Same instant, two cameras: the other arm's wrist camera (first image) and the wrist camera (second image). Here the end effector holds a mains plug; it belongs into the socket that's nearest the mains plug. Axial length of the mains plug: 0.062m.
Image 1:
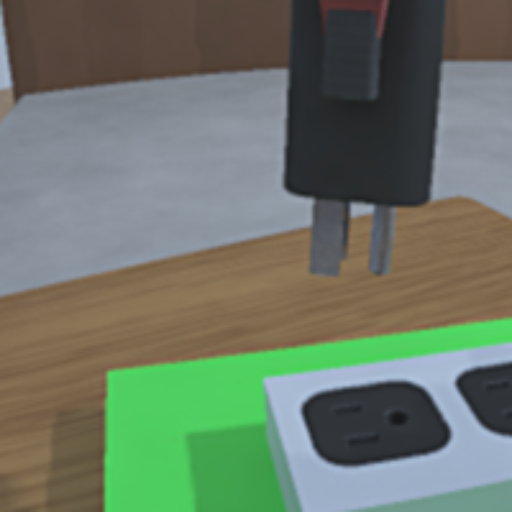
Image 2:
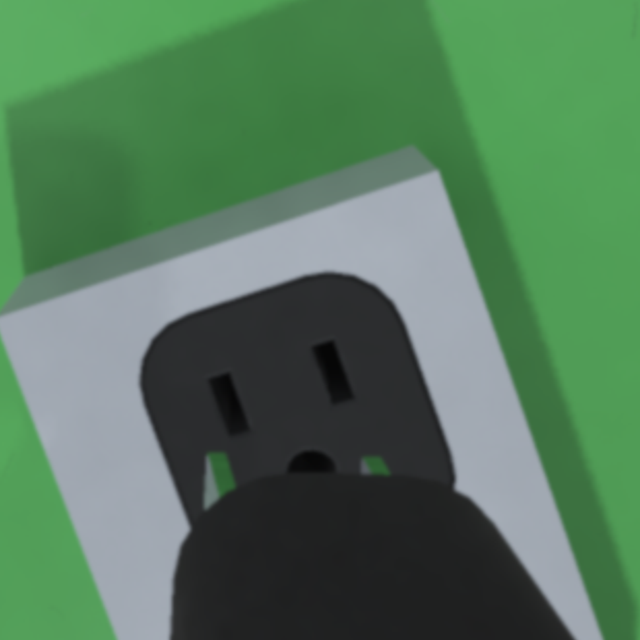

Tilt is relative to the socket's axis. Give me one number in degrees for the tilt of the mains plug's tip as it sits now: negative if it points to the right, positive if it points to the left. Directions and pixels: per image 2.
+8°
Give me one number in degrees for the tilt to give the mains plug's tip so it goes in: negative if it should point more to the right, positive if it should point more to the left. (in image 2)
-8°
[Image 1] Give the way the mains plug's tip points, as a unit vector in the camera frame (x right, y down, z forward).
[-0.04, 0.93, 0.36]
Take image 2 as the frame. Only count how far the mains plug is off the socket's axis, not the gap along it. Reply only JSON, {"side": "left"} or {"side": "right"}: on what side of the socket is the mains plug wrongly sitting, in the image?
{"side": "left"}
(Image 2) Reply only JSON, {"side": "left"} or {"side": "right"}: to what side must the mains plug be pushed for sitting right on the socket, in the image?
{"side": "right"}
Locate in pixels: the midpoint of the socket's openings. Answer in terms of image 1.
[374, 420]
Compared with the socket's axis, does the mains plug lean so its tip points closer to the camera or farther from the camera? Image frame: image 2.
closer
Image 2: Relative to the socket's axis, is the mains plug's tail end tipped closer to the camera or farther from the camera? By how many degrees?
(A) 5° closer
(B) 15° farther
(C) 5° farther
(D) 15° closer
C
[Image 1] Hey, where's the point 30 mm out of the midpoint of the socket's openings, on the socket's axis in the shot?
[378, 314]
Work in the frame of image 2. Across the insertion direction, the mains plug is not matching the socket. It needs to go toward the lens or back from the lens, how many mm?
Back from the lens, 6.1 mm.
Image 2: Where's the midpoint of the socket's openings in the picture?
[295, 429]
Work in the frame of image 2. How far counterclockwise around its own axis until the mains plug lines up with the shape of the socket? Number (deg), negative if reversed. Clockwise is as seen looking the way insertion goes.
23
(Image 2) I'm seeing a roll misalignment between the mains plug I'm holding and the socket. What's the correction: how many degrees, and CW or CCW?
23° CCW
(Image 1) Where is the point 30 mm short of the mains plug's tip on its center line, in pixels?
[362, 130]
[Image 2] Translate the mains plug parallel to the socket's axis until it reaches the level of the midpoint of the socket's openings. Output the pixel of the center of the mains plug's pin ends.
[273, 380]
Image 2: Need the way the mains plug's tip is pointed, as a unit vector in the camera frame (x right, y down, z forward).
[-0.01, -0.20, 0.98]
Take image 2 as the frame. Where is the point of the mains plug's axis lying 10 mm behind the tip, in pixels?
[311, 614]
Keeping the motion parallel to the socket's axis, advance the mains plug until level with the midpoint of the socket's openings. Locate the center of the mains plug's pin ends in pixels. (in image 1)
[350, 425]
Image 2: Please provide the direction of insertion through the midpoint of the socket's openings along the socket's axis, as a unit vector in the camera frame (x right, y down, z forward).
[0.14, -0.13, 0.98]
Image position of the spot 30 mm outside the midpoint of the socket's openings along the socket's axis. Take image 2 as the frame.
[309, 546]
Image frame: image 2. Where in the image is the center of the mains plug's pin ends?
[286, 545]
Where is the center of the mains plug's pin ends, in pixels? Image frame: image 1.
[352, 268]
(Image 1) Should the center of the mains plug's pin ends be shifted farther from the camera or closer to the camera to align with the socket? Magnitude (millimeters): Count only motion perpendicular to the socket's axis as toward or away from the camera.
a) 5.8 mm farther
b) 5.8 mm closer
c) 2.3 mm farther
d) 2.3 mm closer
c
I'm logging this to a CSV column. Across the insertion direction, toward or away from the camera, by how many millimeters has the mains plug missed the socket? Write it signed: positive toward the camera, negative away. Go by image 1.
2.3
